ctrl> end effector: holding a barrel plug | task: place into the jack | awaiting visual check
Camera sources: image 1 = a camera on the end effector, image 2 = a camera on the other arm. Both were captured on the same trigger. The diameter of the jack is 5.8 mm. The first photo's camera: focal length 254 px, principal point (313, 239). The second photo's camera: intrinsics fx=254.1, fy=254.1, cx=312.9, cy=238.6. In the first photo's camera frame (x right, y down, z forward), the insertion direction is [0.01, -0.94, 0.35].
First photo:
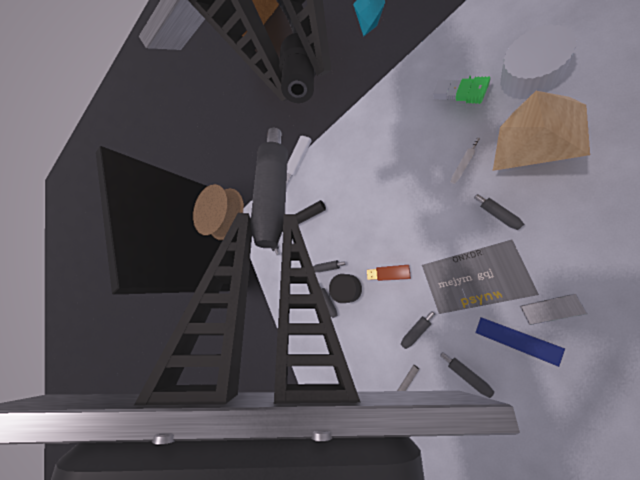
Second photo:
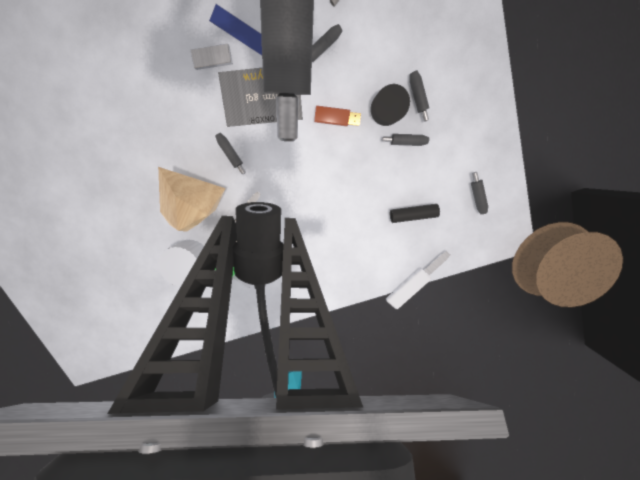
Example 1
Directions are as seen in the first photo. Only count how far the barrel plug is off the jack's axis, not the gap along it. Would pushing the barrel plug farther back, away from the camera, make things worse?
Yes

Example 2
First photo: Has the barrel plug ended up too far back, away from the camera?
Yes

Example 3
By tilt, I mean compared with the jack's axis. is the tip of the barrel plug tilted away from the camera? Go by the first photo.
yes

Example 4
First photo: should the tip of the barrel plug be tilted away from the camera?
no

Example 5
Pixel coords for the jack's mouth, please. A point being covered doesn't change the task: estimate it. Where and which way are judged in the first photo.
(297, 89)

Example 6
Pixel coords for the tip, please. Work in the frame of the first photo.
(274, 131)

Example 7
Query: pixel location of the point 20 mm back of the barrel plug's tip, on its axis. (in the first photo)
(271, 171)

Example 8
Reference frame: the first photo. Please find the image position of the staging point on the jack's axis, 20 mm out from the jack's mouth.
(296, 125)

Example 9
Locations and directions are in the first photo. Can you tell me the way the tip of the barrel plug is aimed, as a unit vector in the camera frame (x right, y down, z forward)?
[0.00, -0.92, 0.39]

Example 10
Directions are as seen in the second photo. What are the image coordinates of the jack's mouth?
(258, 208)

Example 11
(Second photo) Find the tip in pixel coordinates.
(287, 140)

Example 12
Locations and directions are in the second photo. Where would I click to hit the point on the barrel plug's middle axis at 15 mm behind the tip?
(287, 74)

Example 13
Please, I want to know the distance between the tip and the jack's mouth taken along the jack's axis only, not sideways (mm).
20.9 mm

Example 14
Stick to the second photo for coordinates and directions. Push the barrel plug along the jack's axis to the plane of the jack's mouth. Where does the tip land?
(285, 214)

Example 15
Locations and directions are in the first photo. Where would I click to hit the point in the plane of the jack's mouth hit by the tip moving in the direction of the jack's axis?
(277, 93)
